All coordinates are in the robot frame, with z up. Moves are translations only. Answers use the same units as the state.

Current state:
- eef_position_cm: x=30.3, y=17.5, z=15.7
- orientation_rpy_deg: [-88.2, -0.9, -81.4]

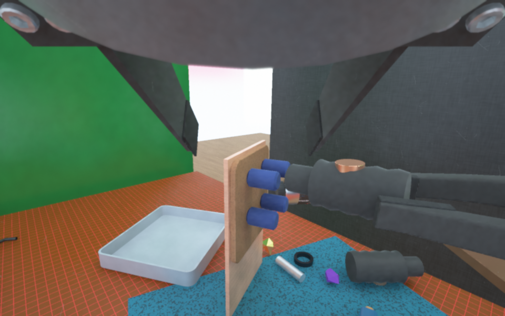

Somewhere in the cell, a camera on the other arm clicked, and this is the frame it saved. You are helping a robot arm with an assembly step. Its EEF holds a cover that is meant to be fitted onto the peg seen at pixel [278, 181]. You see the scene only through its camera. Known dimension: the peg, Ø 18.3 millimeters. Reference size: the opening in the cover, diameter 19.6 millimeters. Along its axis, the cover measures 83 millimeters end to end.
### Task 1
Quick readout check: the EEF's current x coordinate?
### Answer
30.3
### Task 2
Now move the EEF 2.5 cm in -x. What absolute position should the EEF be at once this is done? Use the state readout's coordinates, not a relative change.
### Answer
x=27.8, y=17.5, z=15.7
